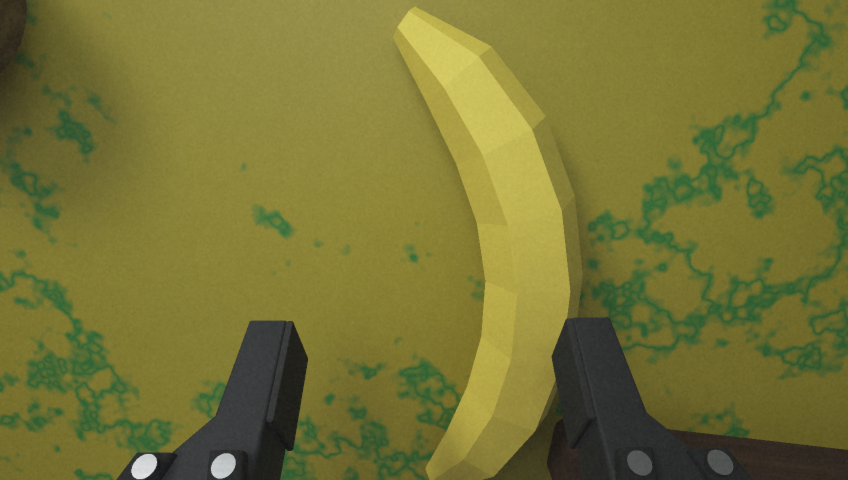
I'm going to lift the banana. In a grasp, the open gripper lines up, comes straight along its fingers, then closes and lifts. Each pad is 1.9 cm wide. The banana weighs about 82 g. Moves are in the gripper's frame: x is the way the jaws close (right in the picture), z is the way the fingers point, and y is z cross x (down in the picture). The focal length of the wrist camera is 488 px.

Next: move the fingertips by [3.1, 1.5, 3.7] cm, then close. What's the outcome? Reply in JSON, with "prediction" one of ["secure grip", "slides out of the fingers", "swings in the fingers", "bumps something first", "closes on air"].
{"prediction": "secure grip"}
